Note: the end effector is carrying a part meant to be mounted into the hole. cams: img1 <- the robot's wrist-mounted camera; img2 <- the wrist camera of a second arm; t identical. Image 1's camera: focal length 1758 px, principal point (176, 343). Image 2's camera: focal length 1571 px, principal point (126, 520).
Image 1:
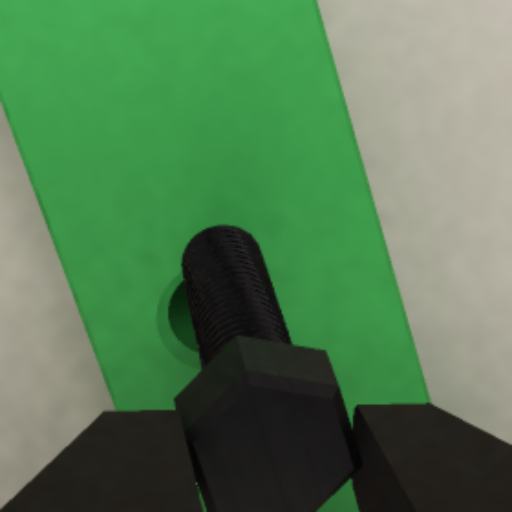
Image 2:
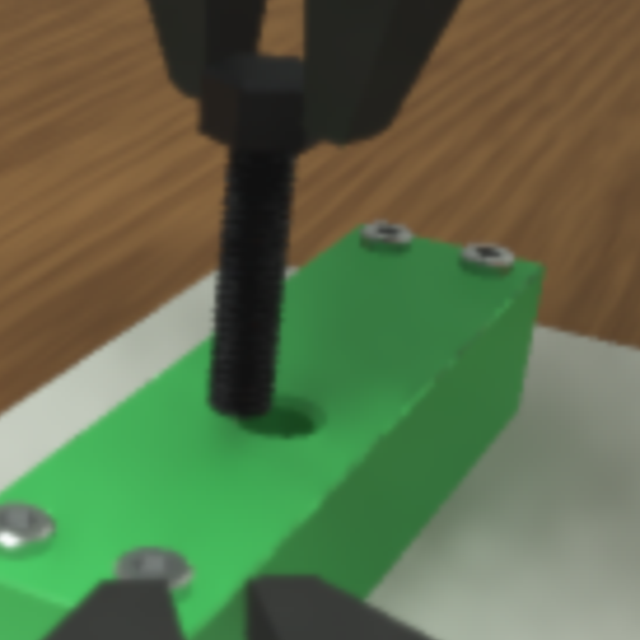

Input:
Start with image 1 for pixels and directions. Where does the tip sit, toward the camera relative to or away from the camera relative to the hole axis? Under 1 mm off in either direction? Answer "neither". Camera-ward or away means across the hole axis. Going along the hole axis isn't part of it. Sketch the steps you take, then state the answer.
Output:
Image 1: tip at (221, 261), hole at (217, 316)
Image 2: tip at (239, 405), hole at (277, 415)
Let g be the gap along the axis, d the offset away from image 1's camera, and s the offset to the right in image 1
s ≈ 1.3 mm
In image 1 it looks -3.8 mm out along the axis: 0.41 g + 0.91 d - 0.01 s = -3.8
In image 2 it looks 0.5 mm out along the axis: 0.9 g + 0.4 d + 0.19 s = 0.5
Solving: g = 2.7 mm, d = -5.4 mm
So: toward
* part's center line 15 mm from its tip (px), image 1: (244, 348)
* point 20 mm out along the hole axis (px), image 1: (247, 440)
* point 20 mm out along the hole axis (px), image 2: (299, 204)
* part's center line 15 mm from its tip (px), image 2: (254, 244)
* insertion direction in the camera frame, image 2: [-0.05, 0.86, 0.50]
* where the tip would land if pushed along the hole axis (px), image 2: (237, 432)
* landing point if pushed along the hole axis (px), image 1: (217, 248)
